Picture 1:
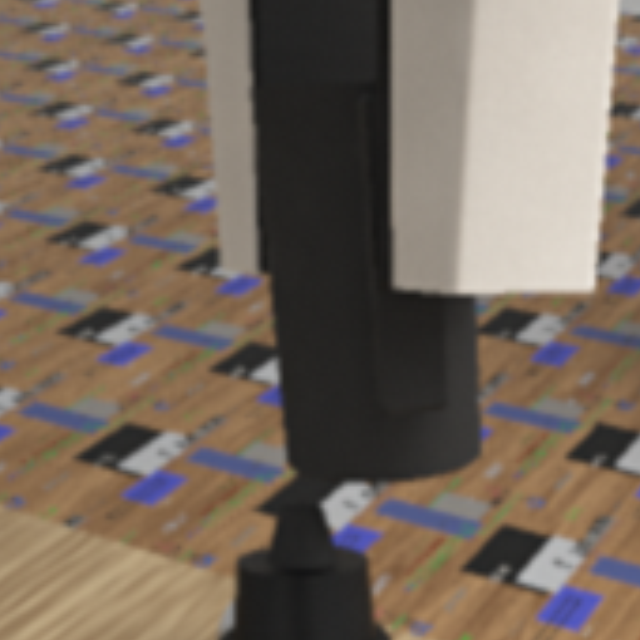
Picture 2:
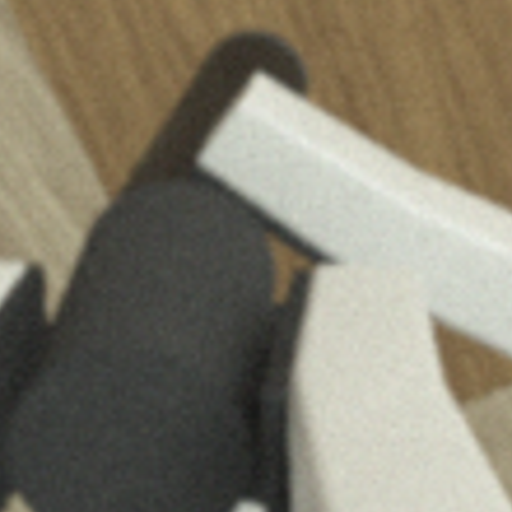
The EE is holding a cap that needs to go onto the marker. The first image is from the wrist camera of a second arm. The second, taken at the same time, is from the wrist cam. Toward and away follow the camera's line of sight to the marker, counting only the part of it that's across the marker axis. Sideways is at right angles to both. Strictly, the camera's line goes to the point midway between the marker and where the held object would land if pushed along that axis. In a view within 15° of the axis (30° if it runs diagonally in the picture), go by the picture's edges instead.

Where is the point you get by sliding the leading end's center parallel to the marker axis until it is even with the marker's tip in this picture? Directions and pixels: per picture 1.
[385, 509]
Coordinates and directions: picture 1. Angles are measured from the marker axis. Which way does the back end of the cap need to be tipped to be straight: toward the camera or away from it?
The back end needs to be tipped away from the camera.
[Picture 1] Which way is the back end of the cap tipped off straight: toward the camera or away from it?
The back end is tipped toward the camera.
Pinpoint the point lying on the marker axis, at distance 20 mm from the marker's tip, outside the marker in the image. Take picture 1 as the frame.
[295, 306]
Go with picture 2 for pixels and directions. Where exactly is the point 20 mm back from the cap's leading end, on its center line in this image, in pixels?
[153, 367]
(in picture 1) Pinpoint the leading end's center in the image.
[385, 457]
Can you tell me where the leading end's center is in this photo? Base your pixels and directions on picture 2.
[178, 271]
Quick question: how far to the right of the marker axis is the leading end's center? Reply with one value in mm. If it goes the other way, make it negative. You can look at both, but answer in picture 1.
9
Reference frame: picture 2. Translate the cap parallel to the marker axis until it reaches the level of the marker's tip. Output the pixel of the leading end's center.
[186, 254]
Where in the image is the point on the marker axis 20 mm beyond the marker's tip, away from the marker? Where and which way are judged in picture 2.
[101, 396]
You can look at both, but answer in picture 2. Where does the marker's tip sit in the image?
[140, 317]
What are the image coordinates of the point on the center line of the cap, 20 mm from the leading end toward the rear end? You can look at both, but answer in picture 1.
[371, 252]
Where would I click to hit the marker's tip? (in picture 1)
[301, 507]
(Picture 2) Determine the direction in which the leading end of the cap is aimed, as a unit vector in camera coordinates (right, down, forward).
[-0.02, -0.36, 0.93]
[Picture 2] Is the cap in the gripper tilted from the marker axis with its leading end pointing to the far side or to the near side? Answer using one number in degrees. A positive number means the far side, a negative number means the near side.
-4
